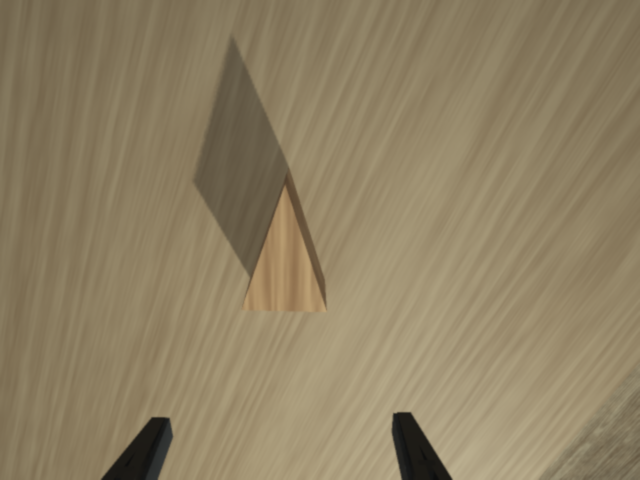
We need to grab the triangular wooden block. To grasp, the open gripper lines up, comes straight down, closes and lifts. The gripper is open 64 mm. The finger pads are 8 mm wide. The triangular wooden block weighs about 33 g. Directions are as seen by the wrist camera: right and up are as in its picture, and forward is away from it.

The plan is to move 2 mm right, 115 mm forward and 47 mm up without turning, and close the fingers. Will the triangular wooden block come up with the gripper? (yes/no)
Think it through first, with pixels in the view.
Open fingertips: [246, 253] and [360, 251]
Their height above the table: 10 mm
Way in: clear.
The fingers overlap it by 26 mm from their tips.
Width at the pads: 32 mm
Once gripped, the pads press on it about 20° from head-on.
Weight: about 33 g
Center of mass: [286, 257], 1 mm horizontally from the middle of where it's gripped
The pads can hold that.
Answer: yes
